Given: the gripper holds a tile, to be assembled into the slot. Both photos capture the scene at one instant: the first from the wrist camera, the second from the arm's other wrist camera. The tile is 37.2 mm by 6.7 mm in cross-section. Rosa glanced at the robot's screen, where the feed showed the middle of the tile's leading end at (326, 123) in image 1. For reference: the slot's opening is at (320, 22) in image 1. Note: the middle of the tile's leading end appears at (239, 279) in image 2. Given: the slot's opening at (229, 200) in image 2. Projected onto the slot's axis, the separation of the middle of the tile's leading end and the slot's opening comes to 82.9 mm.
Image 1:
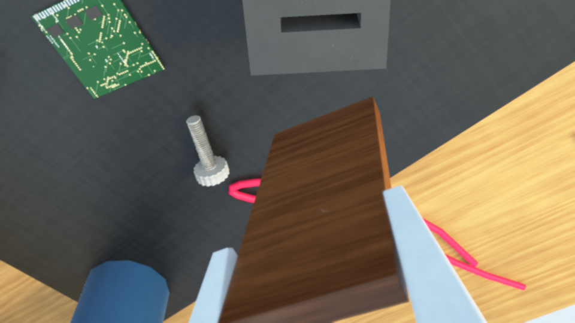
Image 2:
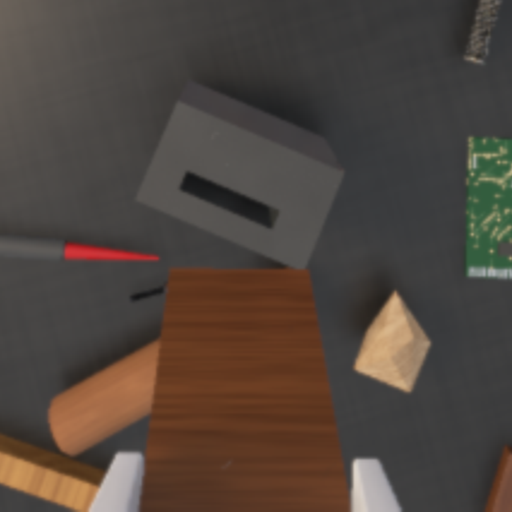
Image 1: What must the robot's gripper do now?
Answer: Tilt the tile's tail end 4 degrees right and 11 degrees away from the camera, pivoting on its tip. Roll it 22 degrees clockwise, as seen from its tail end. Shift the tile 2.7 mm right and 2.1 mm toward the camera. Then guide it straight in.
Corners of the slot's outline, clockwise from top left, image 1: (280, 17), (361, 12), (360, 28), (281, 32)
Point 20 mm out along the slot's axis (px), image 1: (323, 40)
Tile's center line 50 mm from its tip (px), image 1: (319, 195)
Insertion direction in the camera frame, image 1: [0.00, -0.60, 0.80]
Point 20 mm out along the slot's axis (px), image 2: (229, 215)
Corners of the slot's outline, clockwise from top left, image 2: (186, 170), (280, 210), (272, 229), (178, 189)
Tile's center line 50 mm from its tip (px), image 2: (242, 422)
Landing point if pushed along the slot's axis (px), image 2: (238, 196)
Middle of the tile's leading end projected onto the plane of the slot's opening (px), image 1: (315, 27)
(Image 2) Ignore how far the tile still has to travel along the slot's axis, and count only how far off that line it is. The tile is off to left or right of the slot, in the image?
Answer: Right
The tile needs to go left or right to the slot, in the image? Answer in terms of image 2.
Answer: Left
